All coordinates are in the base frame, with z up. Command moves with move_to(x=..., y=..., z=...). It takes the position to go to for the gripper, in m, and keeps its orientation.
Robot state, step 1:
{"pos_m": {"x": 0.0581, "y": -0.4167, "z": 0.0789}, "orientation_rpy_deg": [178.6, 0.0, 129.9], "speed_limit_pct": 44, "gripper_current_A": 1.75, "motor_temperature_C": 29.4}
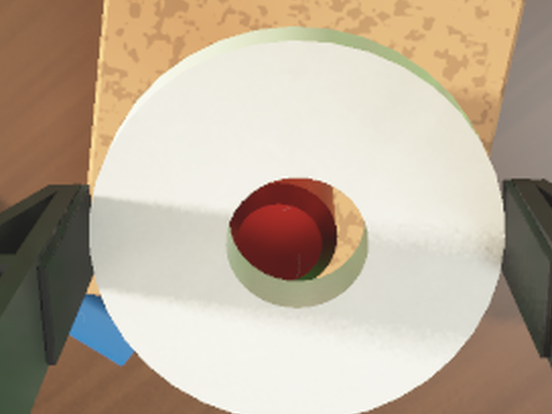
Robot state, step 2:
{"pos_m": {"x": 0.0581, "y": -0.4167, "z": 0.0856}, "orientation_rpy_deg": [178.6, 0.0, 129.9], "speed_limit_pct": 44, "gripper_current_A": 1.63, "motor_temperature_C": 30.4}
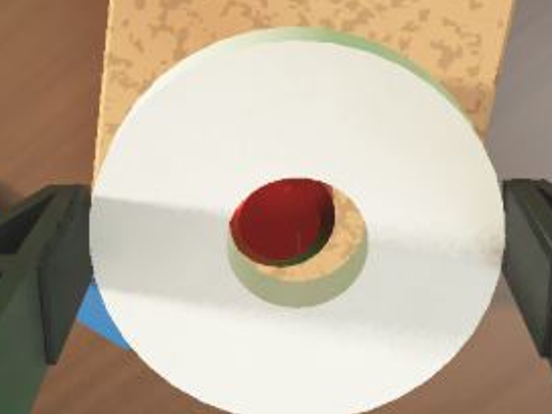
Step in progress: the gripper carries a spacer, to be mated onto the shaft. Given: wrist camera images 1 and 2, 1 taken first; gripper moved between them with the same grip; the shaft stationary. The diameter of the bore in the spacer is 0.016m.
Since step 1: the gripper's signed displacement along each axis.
{"x": 0.0000, "y": 0.0000, "z": 0.0067}

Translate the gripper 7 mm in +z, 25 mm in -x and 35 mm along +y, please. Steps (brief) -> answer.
Now at {"x": 0.0581, "y": -0.4167, "z": 0.0856}
Move by {"x": -0.0250, "y": 0.0350, "z": 0.0070}
x: 0.0581 - 0.0250 = 0.0331
y: -0.4167 + 0.0350 = -0.3817
z: 0.0856 + 0.0070 = 0.0926
Answer: move_to(x=0.0331, y=-0.3817, z=0.0926)
